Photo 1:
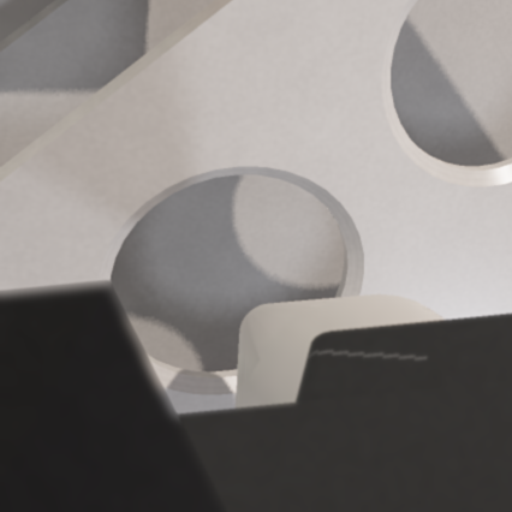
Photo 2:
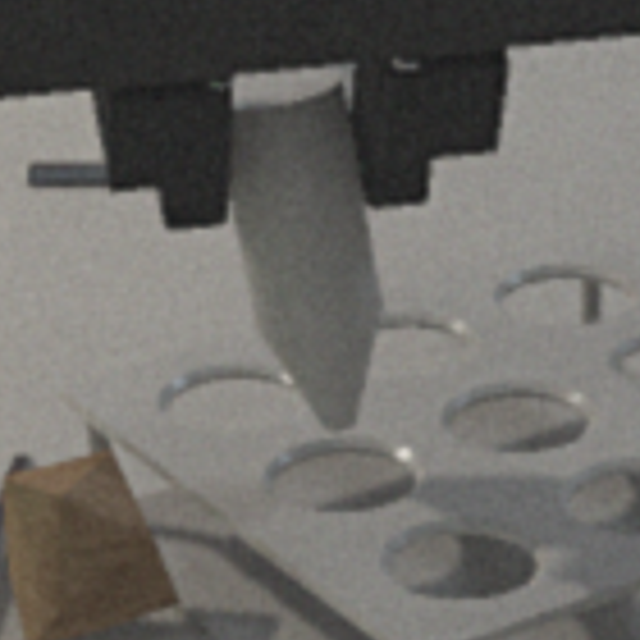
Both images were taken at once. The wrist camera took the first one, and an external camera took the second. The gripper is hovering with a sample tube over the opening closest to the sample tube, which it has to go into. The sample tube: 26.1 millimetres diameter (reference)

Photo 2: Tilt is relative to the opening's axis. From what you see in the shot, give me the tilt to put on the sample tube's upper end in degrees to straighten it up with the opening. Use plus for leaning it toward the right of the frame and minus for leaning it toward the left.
7.6°
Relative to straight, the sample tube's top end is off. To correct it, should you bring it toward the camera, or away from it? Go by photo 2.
toward
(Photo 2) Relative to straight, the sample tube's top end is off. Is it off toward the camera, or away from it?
away
